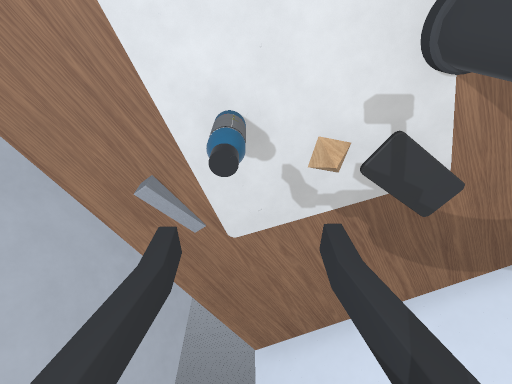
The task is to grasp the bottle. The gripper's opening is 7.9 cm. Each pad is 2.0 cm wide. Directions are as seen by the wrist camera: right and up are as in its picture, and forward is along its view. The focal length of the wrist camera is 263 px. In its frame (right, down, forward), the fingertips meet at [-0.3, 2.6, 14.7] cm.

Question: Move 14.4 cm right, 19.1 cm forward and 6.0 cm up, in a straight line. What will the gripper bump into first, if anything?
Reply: The wooden pyramid

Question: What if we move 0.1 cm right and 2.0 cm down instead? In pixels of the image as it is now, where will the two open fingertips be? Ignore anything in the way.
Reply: [181, 277] and [323, 273]

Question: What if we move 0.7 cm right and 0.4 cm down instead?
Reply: [191, 247] and [333, 244]
